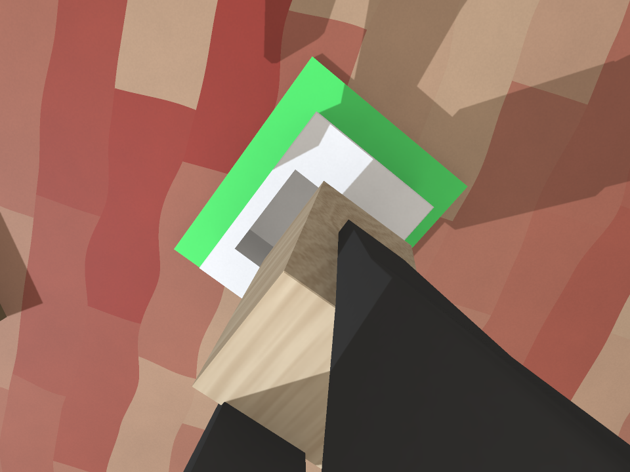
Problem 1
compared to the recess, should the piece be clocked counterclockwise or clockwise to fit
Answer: clockwise
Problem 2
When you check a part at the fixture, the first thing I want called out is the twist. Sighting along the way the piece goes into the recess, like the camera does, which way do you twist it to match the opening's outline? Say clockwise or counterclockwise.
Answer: clockwise
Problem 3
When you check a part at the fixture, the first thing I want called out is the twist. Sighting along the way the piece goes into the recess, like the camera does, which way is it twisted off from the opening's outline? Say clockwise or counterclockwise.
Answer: counterclockwise
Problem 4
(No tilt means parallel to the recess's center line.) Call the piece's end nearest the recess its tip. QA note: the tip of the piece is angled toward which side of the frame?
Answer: Right
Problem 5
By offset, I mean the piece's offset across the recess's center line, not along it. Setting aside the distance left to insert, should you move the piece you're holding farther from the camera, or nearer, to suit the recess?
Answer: Farther
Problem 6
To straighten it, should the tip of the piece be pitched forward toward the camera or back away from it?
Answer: The tip should be pitched back away from the camera.
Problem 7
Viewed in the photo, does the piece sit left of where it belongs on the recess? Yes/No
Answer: No
